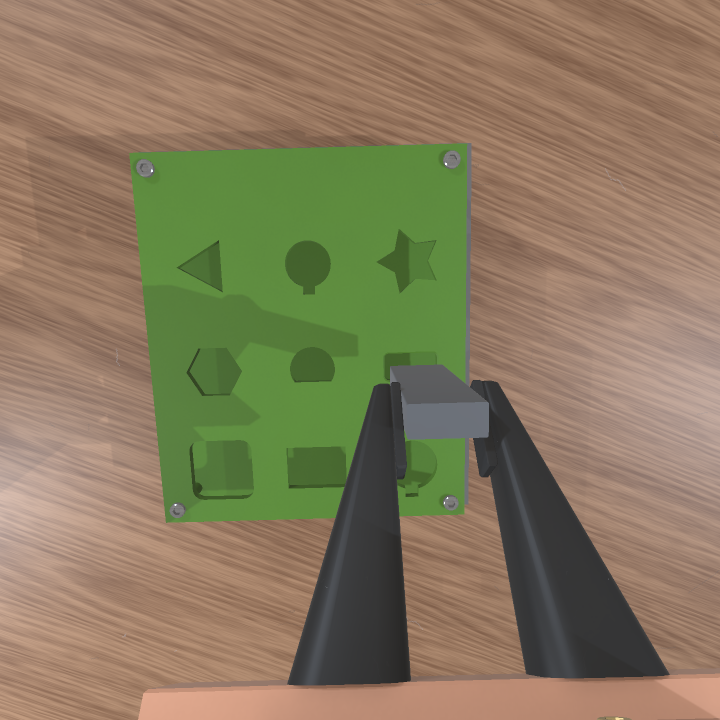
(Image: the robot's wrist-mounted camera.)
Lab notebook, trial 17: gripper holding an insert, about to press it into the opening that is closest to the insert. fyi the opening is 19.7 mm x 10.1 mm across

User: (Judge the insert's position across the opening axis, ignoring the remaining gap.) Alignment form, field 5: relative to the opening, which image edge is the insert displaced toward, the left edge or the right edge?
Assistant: Left edge

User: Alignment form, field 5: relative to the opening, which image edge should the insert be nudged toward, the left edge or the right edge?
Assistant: Right edge

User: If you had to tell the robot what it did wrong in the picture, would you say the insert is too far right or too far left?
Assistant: I'd say it's too far left.
